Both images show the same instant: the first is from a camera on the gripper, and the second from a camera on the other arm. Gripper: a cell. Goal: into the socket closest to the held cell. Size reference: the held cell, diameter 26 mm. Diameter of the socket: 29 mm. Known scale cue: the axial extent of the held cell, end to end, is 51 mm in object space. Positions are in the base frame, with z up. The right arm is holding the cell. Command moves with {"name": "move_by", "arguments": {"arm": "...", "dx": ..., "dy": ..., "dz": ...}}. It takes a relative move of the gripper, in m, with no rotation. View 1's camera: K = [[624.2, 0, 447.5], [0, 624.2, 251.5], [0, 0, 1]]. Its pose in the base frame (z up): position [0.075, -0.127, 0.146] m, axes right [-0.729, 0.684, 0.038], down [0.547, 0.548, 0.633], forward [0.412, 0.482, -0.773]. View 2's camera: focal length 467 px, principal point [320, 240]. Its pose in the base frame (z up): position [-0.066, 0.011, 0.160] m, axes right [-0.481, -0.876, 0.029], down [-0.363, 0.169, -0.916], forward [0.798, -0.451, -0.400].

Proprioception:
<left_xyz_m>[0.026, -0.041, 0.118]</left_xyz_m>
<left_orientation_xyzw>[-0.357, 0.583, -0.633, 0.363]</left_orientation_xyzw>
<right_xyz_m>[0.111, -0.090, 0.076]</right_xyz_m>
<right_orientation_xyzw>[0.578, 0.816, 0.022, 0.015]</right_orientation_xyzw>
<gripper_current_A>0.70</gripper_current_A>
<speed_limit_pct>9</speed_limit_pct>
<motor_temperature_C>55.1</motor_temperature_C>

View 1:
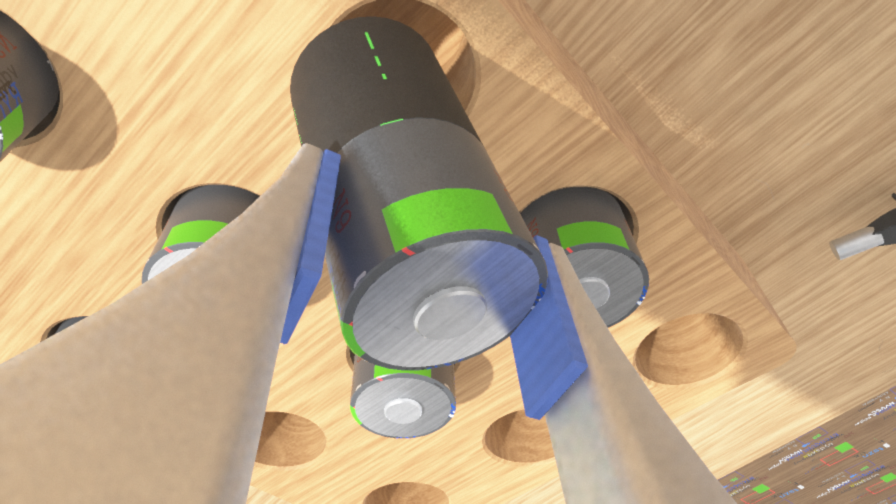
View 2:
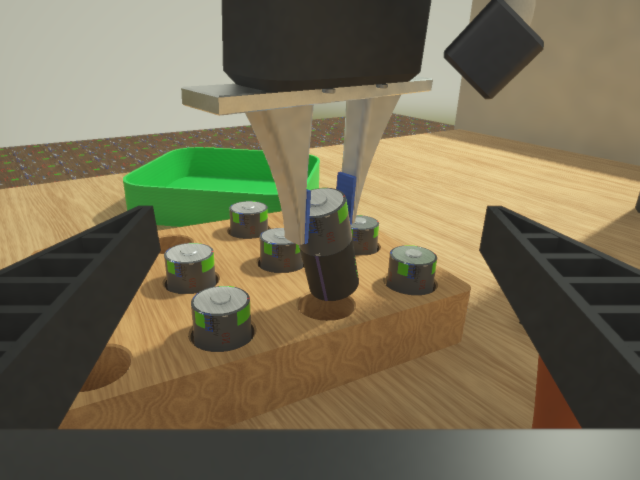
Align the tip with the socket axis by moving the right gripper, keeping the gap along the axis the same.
{"name": "move_by", "arguments": {"arm": "right", "dx": -0.002, "dy": 0.006, "dz": 0.000}}
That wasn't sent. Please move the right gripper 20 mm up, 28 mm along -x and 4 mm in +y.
{"name": "move_by", "arguments": {"arm": "right", "dx": -0.028, "dy": 0.004, "dz": 0.020}}
